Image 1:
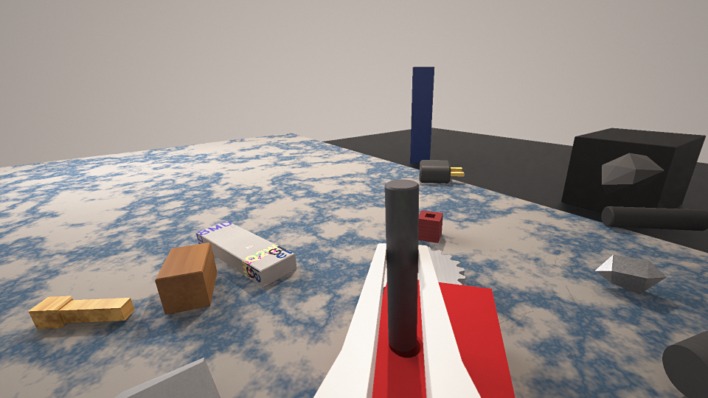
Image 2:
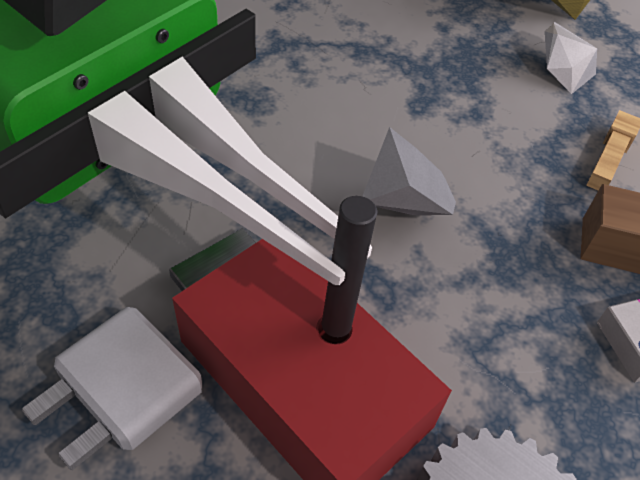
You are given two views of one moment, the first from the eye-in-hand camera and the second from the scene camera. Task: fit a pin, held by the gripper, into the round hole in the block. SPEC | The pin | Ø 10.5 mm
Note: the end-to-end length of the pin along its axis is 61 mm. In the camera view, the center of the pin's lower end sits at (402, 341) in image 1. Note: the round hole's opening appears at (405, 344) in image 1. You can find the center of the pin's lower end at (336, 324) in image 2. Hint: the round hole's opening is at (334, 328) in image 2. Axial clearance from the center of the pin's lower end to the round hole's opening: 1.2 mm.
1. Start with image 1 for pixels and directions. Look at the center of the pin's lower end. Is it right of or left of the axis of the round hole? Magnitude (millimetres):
Left, 1.1 mm
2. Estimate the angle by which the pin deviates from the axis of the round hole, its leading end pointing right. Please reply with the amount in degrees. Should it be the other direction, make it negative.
1
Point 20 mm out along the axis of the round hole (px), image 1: (406, 299)
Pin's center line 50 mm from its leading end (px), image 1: (401, 217)
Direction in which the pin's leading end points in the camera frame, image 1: [0.06, 0.94, 0.33]
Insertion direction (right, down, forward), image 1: [0.04, 0.94, 0.35]
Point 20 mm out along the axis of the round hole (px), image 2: (338, 297)
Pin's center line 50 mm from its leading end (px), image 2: (353, 234)
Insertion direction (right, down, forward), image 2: [-0.06, 0.61, 0.79]
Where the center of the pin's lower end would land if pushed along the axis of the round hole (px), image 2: (336, 326)
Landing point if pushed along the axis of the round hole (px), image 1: (402, 343)
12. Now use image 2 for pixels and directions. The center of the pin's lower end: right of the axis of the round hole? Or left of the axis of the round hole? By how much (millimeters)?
Right, 0.6 mm
